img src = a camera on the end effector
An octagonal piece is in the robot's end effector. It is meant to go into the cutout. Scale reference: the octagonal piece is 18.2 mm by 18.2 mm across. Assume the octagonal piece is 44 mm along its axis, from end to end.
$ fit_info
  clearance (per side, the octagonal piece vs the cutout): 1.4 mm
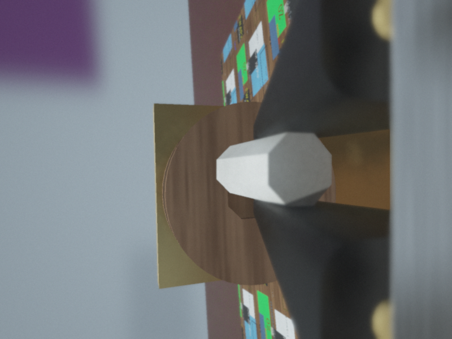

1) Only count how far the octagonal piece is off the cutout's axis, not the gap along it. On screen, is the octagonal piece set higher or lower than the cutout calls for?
higher
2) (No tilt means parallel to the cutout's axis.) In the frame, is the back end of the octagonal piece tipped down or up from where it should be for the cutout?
down
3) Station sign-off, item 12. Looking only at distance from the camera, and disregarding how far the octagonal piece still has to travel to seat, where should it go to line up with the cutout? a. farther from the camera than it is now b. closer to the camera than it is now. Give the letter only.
a
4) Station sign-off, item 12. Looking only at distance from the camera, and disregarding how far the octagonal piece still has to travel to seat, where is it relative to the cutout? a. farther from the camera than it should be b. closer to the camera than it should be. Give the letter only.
b
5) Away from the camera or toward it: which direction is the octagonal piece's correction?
Away from the camera.
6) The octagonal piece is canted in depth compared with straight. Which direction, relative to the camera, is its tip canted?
Toward the camera
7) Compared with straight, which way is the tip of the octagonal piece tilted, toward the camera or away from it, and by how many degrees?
Toward the camera, 2°
